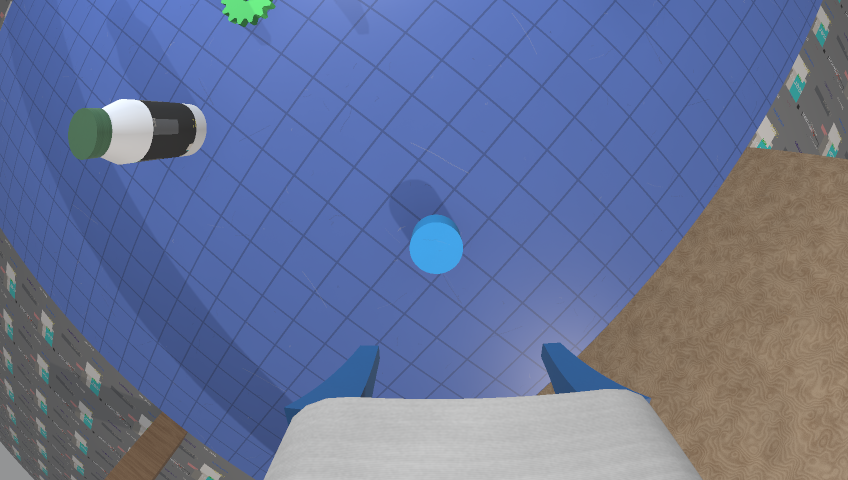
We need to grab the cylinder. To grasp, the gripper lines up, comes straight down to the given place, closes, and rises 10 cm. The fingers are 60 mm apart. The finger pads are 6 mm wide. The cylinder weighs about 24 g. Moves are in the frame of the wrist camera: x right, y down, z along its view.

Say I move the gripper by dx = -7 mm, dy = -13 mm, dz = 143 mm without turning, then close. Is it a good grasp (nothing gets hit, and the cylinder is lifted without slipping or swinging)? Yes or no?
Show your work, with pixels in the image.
Open fingertips: [391, 279] and [474, 278]
Their height above the table: 11 mm
Way in: clear.
Between the pads: nothing. They close 6 mm to the side of it.
Answer: No
